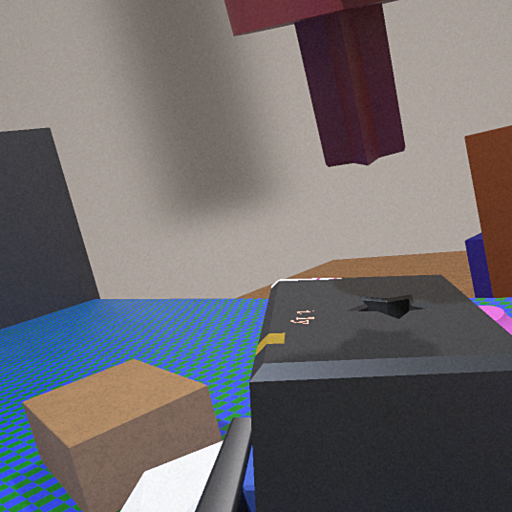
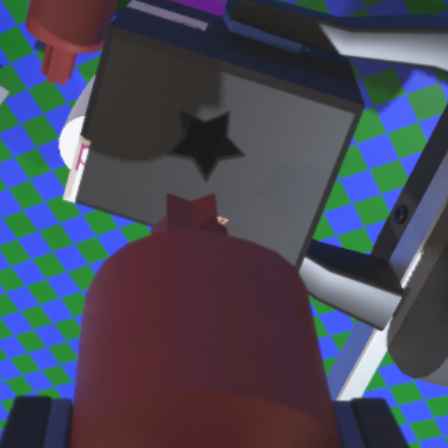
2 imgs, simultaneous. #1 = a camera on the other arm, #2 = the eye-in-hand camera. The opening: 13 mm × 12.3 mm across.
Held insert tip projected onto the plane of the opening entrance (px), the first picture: (366, 306)
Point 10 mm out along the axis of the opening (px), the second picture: (200, 162)
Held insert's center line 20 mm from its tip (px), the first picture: (338, 16)
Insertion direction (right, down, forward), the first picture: [0.02, 0.98, 0.18]
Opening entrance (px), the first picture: (390, 305)
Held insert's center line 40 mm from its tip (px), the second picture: (202, 436)
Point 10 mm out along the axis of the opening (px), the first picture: (390, 244)
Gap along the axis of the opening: 2.4 cm
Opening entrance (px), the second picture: (205, 143)
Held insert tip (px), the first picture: (365, 156)
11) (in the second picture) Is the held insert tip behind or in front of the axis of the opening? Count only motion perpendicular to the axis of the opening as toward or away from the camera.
Behind
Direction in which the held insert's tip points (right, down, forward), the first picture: [0.20, 0.90, 0.38]
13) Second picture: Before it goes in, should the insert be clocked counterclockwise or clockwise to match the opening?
counterclockwise
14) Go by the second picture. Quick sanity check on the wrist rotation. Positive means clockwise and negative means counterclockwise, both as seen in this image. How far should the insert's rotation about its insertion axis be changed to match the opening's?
-4.0°
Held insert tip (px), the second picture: (189, 217)
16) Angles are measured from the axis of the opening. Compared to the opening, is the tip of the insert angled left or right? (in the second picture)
Left.
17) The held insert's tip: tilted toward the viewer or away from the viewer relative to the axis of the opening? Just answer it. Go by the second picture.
Toward
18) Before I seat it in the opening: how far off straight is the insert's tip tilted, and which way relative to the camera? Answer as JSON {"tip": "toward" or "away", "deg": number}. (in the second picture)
{"tip": "toward", "deg": 12.8}
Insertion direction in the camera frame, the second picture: [0.11, -0.35, 0.93]
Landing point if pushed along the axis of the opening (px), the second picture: (202, 163)
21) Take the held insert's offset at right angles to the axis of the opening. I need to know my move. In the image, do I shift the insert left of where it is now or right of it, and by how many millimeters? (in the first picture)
Right of it, 4 mm
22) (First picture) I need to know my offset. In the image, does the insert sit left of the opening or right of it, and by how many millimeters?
Left of it, 4 mm
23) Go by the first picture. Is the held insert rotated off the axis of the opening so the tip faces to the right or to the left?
Right
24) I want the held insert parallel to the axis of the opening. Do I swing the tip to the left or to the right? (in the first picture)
Left
